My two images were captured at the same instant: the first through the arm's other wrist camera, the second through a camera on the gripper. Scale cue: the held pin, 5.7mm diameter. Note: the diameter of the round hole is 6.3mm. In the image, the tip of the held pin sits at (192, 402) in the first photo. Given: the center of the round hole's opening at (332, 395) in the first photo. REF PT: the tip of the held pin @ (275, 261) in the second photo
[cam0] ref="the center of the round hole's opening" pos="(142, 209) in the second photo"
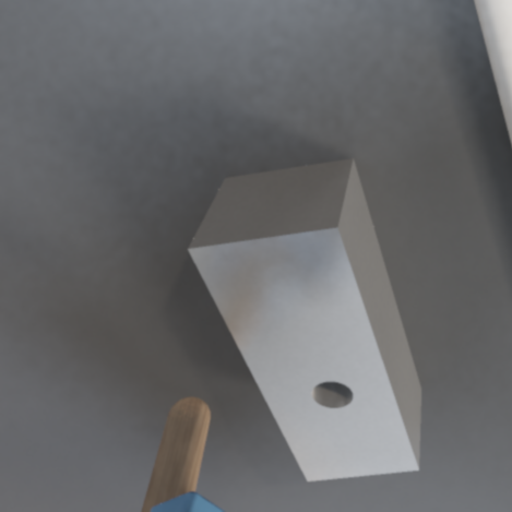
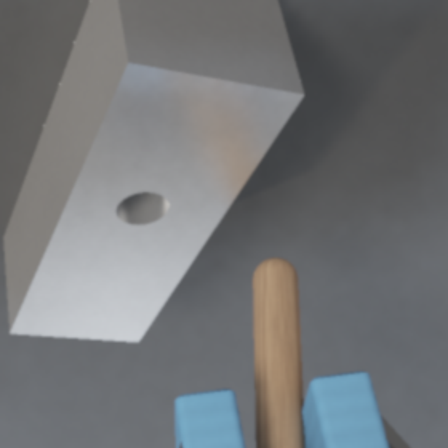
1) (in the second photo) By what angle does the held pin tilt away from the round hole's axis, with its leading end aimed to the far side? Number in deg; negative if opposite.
2

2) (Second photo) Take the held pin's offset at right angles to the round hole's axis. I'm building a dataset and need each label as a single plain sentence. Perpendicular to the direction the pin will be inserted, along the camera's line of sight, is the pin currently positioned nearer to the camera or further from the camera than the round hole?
It is positioned further from the camera.

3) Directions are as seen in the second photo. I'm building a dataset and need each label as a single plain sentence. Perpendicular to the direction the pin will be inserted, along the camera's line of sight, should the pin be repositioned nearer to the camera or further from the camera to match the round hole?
It should be repositioned nearer to the camera.

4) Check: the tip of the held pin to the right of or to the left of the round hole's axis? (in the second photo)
right

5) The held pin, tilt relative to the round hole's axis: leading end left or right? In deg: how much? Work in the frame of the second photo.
right, 10 deg
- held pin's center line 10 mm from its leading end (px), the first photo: (178, 460)
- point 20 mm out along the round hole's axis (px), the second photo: (165, 357)
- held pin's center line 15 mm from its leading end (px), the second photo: (278, 364)
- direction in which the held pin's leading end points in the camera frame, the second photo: [0.04, -0.88, 0.48]
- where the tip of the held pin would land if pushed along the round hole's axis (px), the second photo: (271, 247)
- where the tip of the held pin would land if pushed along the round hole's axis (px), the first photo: (197, 390)
